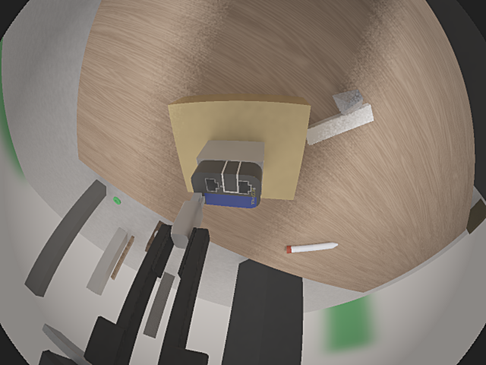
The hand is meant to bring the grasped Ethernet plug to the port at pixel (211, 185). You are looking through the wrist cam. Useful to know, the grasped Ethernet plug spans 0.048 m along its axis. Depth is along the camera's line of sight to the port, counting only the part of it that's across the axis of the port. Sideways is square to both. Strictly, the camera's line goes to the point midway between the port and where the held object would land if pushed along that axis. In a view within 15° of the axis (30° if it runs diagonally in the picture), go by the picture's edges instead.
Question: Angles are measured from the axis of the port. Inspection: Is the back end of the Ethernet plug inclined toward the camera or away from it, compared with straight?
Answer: The back end is inclined 9° toward the camera.

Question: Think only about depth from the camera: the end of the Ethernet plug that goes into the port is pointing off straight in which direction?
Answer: Away from the camera

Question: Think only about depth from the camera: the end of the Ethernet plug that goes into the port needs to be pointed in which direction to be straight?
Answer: Toward the camera

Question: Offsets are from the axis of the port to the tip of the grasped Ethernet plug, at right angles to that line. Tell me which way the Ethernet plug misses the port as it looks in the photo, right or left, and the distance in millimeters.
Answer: Left, 5.0 millimeters

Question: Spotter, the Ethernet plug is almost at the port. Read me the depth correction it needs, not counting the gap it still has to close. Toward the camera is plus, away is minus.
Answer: +17.7 mm

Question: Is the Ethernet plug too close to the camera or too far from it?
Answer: Too far
